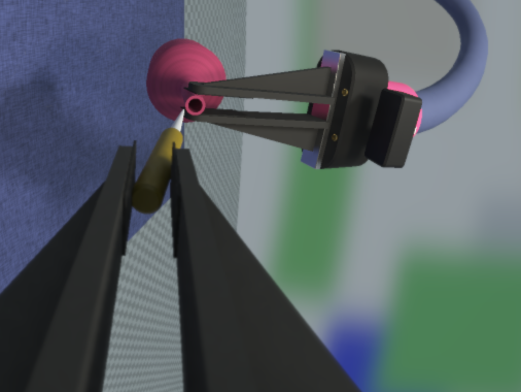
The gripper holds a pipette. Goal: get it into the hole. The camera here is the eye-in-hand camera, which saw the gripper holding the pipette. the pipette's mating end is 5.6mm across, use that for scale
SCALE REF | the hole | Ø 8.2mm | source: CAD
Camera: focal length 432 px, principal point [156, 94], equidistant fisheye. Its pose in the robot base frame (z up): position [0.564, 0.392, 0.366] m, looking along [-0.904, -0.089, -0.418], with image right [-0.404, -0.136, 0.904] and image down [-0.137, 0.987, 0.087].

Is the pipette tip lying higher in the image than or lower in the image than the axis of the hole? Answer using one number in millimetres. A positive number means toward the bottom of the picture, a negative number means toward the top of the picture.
-1.4
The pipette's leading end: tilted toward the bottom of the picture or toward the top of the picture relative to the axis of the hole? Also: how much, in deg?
0°
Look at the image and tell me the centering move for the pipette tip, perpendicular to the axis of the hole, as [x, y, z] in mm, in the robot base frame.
[-3.5, 0.3, 7.2]
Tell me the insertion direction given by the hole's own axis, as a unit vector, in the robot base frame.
[-0.87, -0.26, -0.42]
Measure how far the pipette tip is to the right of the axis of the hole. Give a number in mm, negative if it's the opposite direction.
-7.9
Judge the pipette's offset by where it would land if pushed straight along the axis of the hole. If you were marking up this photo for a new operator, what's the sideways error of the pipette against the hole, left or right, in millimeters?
Left, 7.9 mm
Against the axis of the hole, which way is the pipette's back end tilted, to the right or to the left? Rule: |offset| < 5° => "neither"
left
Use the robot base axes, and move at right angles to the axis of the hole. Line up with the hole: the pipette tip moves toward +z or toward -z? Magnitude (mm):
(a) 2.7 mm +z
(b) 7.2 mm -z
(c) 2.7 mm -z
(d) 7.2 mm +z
d
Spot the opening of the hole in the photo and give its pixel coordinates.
[195, 105]
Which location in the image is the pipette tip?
[183, 110]
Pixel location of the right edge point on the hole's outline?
[202, 105]
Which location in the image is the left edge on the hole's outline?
[188, 105]
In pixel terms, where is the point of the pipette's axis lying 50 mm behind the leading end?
[172, 136]
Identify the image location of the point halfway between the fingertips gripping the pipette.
[153, 165]
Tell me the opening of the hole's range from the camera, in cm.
24.6 cm
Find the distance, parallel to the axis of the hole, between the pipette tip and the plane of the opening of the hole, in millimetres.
Hard to tell when looking along the axis: roughly 13 to 38 mm. A look from the side would help.
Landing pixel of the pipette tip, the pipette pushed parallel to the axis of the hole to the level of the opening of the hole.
[181, 103]
